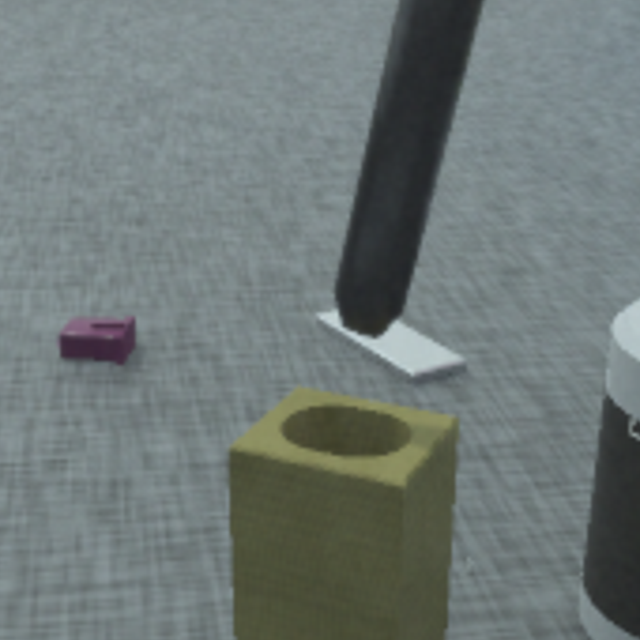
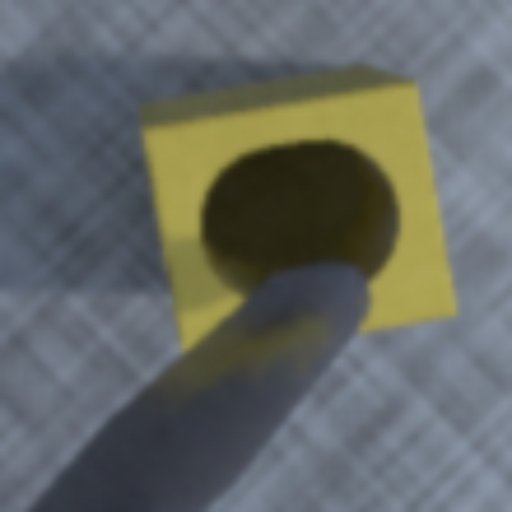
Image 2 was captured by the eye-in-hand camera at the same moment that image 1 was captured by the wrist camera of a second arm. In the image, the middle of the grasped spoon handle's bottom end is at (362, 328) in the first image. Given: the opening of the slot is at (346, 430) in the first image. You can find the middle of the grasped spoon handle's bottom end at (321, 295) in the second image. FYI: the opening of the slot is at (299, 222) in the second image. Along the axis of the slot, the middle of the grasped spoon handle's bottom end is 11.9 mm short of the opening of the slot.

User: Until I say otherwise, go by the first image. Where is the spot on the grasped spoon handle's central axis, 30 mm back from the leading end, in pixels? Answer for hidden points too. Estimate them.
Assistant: (419, 90)

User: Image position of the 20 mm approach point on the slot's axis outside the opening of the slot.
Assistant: (348, 277)

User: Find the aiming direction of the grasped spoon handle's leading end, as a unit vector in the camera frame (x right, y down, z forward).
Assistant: [-0.19, 0.82, 0.54]

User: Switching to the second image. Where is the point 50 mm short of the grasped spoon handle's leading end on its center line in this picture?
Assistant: (203, 417)

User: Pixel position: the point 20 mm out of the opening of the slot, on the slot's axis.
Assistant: (316, 246)

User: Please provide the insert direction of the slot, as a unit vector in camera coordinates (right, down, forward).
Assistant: [0.03, -0.02, 1.00]

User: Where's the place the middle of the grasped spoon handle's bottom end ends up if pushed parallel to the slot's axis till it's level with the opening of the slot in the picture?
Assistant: (310, 279)

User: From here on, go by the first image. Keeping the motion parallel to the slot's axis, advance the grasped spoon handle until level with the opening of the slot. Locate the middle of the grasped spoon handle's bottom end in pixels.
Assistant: (360, 415)

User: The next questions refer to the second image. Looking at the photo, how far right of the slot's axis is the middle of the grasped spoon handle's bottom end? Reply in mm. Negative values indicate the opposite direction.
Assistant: 0.9

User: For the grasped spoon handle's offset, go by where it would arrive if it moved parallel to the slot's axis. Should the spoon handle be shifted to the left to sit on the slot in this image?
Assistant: Yes

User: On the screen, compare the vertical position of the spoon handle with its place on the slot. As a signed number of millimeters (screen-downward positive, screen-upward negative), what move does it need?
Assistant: -4.7 mm

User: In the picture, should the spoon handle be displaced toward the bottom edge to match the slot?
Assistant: No

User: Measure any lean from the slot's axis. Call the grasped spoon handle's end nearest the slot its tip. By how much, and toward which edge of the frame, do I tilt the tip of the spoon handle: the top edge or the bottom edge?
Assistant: 1.9° toward the bottom edge

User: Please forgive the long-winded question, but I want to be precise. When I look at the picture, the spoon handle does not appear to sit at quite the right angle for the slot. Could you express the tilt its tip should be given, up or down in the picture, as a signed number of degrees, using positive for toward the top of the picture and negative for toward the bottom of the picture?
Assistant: -1.9°
